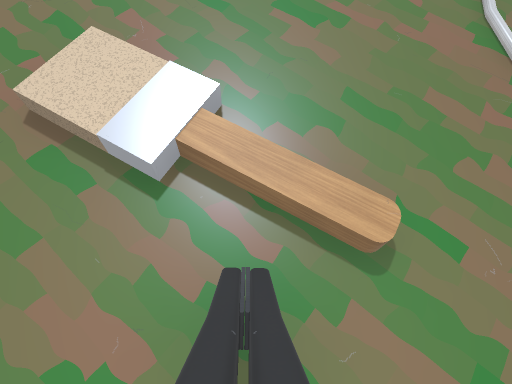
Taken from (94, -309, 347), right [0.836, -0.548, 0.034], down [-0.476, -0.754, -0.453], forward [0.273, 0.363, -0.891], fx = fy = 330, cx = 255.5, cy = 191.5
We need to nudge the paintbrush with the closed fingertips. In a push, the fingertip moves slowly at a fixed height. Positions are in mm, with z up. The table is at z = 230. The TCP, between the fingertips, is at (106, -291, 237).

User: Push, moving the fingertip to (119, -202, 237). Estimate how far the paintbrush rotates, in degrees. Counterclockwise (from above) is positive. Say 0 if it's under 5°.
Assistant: 0

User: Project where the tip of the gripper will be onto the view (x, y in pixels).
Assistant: (160, 93)

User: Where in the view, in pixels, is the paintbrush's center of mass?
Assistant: (178, 125)
